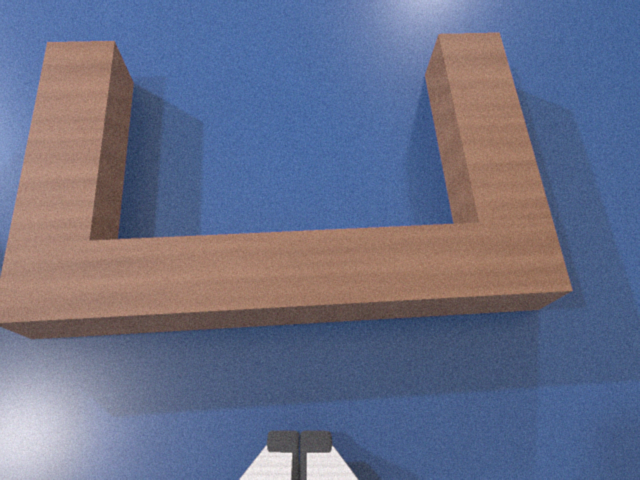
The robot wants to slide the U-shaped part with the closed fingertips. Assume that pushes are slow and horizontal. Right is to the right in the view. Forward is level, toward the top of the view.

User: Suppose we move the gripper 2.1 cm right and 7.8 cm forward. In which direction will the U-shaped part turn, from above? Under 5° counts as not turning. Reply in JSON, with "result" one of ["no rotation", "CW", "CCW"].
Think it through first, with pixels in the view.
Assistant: The push goes from (299, 448) to (365, 198).
In the view, it goes mostly up.
The center of mass is at (288, 209). Projected to the push's height, it's at (288, 217).
The push's line passes right of the center of mass.
Pushing up, right of the center of mass, turns it counterclockwise.
Answer: {"result": "CCW"}
